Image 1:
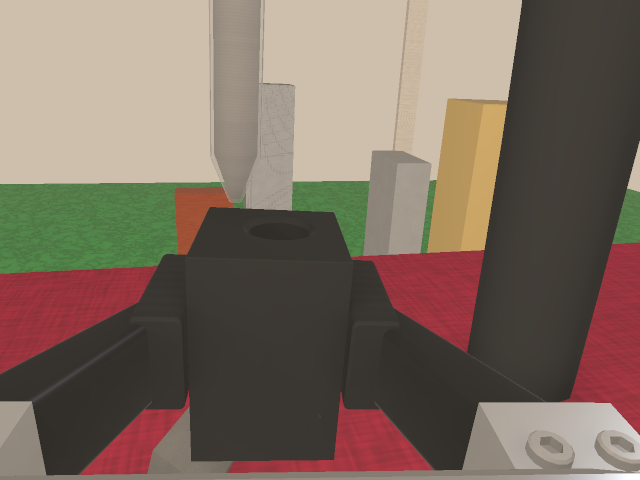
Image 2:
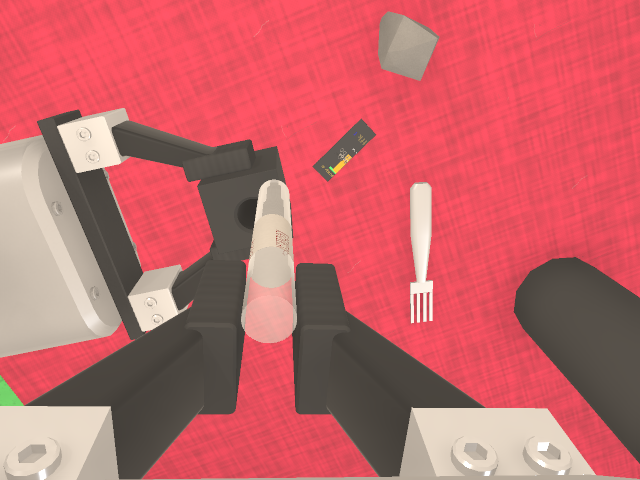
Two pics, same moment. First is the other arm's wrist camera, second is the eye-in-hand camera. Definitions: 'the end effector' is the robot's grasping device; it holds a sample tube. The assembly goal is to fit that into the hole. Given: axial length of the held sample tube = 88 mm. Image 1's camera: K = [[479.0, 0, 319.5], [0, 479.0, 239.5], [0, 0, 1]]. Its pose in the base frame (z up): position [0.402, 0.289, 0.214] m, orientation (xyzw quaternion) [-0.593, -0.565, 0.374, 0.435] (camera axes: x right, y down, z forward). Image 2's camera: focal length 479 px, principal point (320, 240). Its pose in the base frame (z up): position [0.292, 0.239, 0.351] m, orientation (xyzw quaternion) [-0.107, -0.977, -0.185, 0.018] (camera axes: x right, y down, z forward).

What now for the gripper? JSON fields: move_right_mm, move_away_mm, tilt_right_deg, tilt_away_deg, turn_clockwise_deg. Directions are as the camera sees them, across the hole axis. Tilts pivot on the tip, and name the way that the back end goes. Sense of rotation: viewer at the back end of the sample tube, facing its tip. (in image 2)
{"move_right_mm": -6.3, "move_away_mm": 12.1, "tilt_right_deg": 0, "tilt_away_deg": 0, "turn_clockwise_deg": 0}
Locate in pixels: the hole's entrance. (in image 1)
(279, 227)
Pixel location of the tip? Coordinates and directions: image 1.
(235, 201)
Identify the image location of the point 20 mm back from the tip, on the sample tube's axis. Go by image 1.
(236, 102)
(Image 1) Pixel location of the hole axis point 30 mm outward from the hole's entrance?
(286, 62)
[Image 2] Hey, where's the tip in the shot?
(274, 186)
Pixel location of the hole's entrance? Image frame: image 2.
(253, 215)
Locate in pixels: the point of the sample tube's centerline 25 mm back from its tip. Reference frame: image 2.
(273, 209)
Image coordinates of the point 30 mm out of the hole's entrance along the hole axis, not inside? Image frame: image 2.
(248, 247)
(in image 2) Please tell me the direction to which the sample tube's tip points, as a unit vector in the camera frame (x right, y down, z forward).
[-0.08, -0.38, 0.92]
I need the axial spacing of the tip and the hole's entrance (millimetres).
2
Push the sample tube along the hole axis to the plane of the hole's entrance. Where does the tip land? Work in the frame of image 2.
(274, 185)
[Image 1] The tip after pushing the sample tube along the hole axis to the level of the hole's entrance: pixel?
(235, 210)
